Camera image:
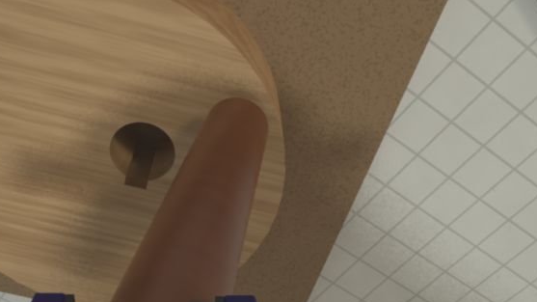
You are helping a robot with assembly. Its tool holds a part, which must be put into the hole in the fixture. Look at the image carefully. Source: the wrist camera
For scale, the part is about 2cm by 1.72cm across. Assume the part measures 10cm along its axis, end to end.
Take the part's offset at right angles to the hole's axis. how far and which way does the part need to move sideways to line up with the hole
24.9 mm left
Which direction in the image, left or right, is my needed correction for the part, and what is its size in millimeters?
Left, 24.9 mm
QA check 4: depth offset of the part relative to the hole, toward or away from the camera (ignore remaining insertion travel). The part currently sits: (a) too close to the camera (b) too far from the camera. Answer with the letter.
a
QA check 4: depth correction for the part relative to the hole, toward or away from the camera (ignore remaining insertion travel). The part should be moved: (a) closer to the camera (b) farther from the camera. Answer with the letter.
b
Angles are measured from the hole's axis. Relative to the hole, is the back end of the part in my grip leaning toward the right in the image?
No
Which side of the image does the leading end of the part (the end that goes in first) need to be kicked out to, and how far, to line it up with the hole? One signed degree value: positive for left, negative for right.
8°
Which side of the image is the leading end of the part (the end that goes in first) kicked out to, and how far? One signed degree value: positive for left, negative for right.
-8°
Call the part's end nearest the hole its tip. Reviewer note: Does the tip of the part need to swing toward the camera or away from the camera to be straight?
The tip needs to swing 5° toward the camera.
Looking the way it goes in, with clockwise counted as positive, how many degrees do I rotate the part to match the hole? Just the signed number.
+13
